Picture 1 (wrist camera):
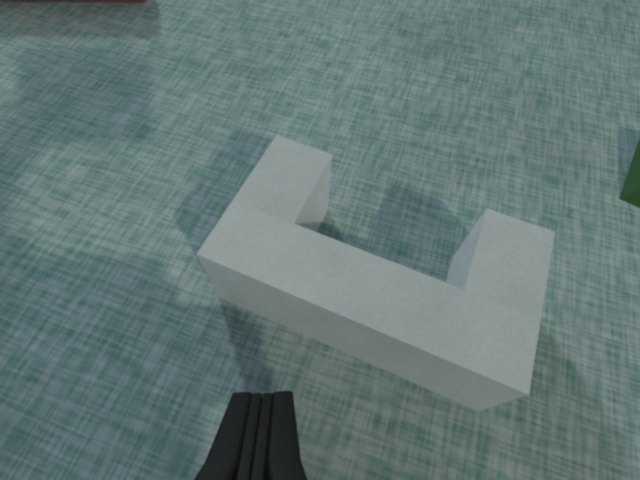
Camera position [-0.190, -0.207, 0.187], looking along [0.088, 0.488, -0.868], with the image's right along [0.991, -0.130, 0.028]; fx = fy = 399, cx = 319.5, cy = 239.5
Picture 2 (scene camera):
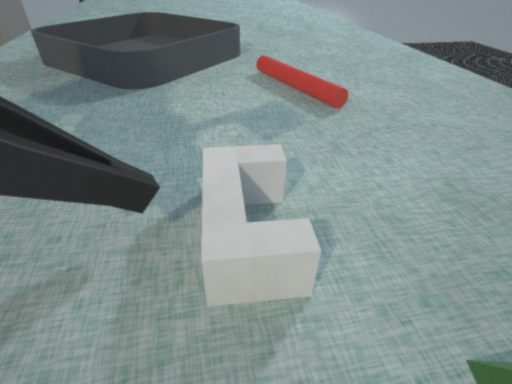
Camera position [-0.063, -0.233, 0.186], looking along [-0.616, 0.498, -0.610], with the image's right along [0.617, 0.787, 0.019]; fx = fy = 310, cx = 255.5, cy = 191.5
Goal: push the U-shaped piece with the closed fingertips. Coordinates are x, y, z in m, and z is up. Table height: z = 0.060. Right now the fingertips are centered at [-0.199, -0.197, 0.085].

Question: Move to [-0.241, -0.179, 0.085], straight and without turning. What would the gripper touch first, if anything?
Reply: Nothing
